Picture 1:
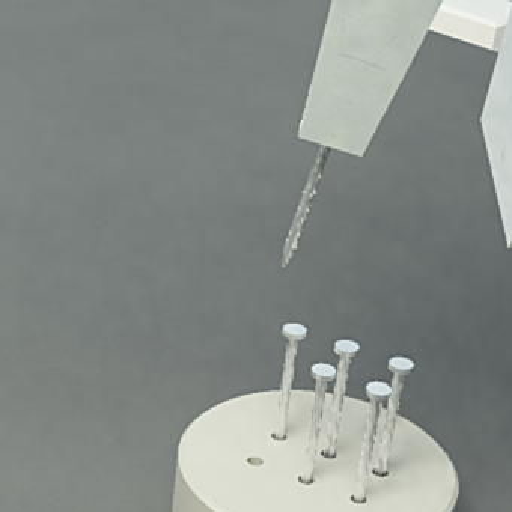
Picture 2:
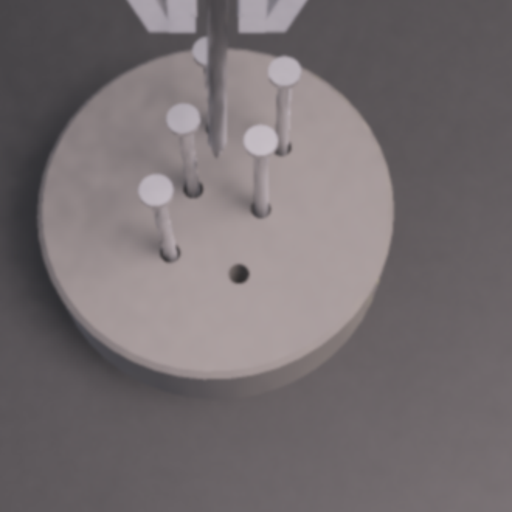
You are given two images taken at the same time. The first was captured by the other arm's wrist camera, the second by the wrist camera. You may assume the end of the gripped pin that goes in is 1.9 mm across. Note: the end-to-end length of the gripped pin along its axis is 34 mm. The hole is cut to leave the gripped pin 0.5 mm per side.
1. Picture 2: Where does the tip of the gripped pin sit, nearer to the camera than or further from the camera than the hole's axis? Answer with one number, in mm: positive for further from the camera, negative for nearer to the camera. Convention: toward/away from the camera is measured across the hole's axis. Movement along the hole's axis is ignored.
0.2
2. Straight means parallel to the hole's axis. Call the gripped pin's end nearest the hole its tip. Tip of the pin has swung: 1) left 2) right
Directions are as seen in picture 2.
1
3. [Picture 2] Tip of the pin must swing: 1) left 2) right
2
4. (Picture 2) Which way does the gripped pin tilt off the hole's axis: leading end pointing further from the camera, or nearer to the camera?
Nearer
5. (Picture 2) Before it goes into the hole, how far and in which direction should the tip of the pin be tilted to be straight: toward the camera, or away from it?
10° away from the camera
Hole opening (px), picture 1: (255, 461)
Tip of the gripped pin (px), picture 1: (283, 266)
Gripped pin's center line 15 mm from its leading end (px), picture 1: (310, 188)
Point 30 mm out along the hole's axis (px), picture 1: (275, 315)
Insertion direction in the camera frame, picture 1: [-0.04, 0.84, 0.55]
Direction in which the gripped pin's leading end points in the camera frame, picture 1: [-0.21, 0.77, 0.60]
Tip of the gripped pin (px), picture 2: (217, 157)
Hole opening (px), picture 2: (238, 274)
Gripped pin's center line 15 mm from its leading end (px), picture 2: (217, 67)
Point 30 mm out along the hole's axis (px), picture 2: (234, 189)
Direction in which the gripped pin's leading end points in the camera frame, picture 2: [0.00, 0.57, 0.82]
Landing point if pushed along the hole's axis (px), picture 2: (227, 273)
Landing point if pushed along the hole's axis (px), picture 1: (256, 456)
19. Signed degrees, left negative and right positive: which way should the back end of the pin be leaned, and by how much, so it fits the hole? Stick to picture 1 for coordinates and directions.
-10°
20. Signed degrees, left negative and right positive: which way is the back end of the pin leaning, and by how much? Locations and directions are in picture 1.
+10°
